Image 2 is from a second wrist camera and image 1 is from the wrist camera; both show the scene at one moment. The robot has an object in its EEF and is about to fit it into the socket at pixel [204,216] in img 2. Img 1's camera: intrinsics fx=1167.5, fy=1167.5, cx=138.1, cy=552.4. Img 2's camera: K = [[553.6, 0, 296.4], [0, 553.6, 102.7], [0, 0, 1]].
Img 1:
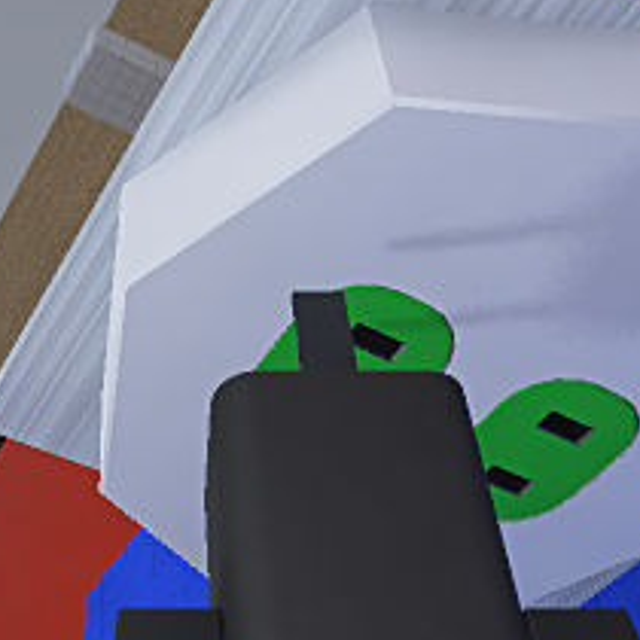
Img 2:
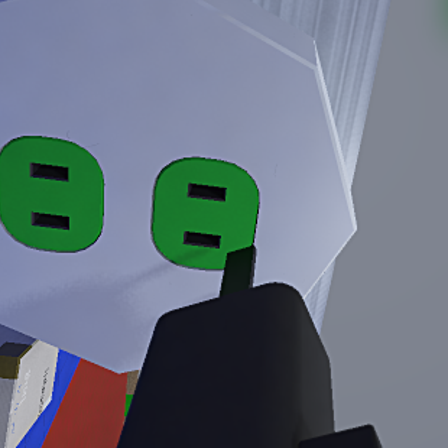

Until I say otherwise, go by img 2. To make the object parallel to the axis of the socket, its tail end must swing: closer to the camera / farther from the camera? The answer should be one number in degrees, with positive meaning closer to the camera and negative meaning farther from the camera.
0
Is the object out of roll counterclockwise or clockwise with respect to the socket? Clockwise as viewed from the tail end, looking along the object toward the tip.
counterclockwise
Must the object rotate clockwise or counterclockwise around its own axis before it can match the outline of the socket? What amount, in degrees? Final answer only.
28° clockwise
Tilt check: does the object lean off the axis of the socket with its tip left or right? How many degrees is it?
0°
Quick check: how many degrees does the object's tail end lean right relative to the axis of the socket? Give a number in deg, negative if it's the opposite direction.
0
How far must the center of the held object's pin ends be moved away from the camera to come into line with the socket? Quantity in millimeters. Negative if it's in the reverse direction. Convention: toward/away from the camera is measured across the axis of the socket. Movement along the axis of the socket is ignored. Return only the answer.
-7.5
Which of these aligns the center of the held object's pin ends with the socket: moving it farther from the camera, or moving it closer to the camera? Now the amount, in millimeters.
7.5 mm closer
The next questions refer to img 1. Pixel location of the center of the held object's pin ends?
(311, 334)
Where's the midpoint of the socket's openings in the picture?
(347, 374)
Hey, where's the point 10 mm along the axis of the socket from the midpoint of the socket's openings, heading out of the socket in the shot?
(356, 423)
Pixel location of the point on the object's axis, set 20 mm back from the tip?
(327, 445)
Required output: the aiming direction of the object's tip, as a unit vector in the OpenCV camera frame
[0.00, -0.77, 0.64]
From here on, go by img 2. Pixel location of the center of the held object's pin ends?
(252, 273)
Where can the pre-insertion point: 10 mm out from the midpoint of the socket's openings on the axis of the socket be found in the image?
(196, 243)
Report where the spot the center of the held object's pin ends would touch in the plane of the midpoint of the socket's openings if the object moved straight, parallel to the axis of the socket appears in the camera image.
(254, 252)
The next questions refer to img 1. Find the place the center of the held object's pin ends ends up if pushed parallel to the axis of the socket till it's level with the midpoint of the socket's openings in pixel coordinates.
(306, 298)
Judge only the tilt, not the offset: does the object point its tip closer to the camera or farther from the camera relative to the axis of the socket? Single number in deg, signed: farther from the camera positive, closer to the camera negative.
0
